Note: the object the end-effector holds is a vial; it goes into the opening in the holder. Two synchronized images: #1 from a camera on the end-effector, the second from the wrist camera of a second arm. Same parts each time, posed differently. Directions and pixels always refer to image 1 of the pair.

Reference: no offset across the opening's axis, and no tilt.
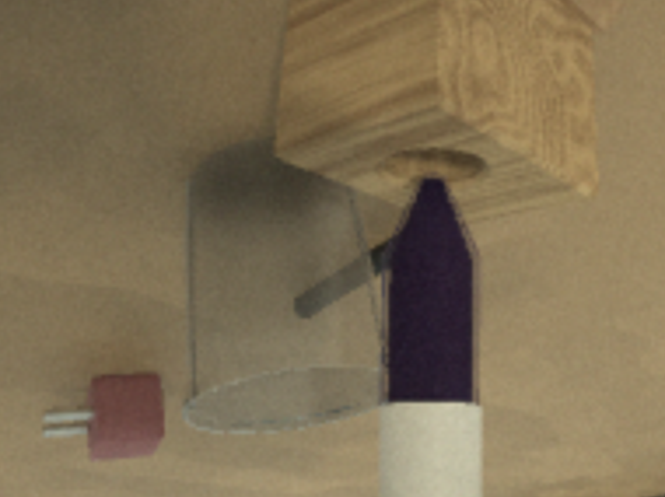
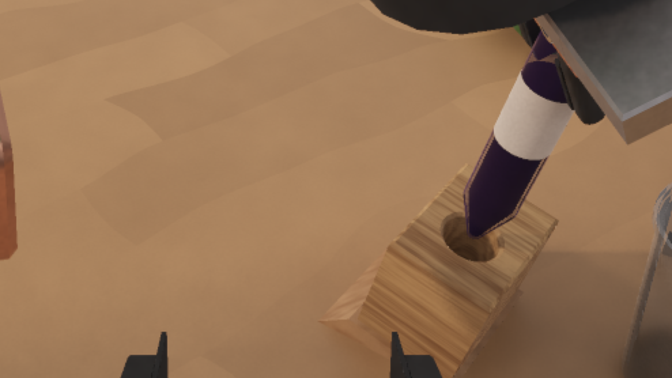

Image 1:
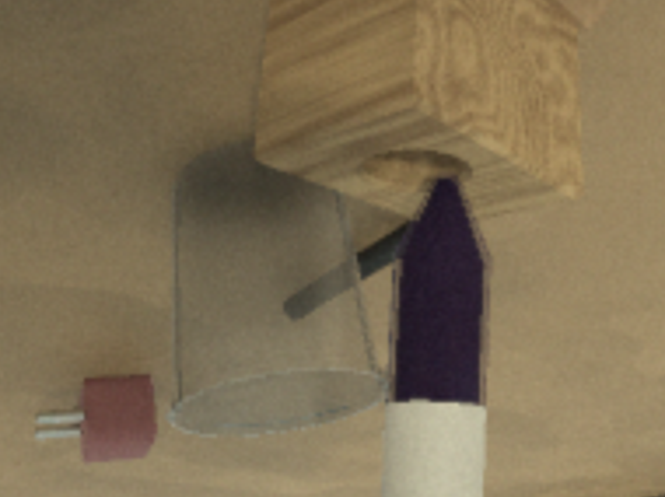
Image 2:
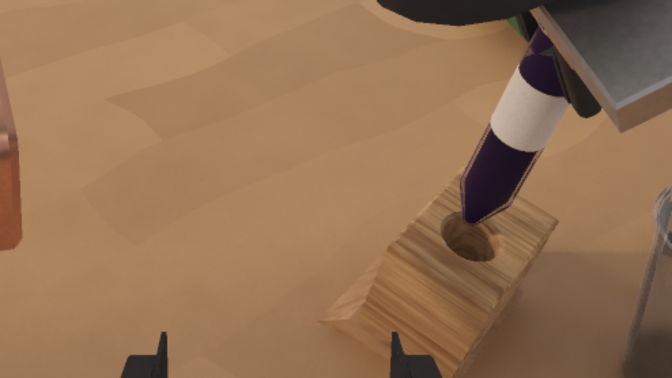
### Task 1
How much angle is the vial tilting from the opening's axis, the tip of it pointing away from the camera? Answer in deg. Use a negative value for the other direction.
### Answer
0
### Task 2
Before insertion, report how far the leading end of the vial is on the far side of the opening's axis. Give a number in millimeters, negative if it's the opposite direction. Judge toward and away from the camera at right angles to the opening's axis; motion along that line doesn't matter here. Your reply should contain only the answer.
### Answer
1.0
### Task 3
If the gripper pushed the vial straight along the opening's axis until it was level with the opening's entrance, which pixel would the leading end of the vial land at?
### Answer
(447, 175)
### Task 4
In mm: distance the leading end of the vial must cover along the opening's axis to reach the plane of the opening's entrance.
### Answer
0.2 mm
